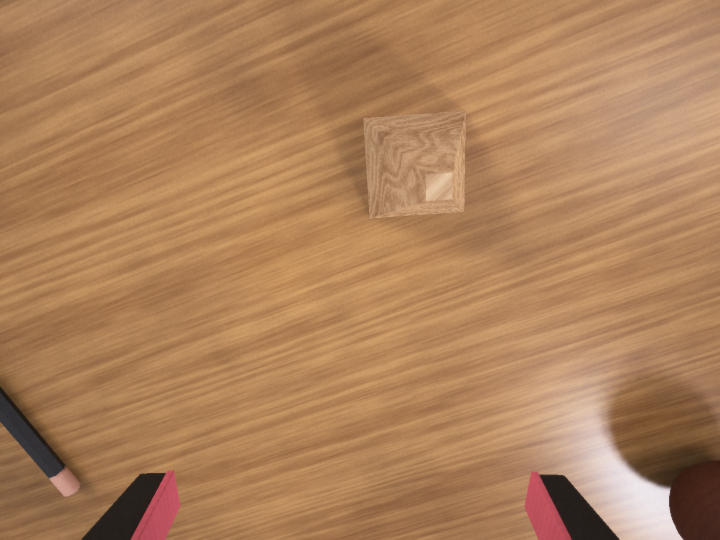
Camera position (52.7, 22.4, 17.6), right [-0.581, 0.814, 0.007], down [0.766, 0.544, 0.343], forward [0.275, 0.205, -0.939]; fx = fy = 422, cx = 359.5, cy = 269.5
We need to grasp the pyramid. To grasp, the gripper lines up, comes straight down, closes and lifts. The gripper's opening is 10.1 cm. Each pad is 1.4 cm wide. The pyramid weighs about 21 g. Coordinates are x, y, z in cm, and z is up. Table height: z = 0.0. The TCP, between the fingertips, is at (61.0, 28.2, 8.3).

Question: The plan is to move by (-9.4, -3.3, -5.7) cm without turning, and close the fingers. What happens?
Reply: It's held firmly, and lifts cleanly.

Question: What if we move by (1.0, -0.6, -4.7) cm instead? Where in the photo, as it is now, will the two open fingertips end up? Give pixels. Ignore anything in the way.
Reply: (199, 400) and (454, 401)

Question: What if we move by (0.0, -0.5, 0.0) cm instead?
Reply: (162, 480) and (514, 481)
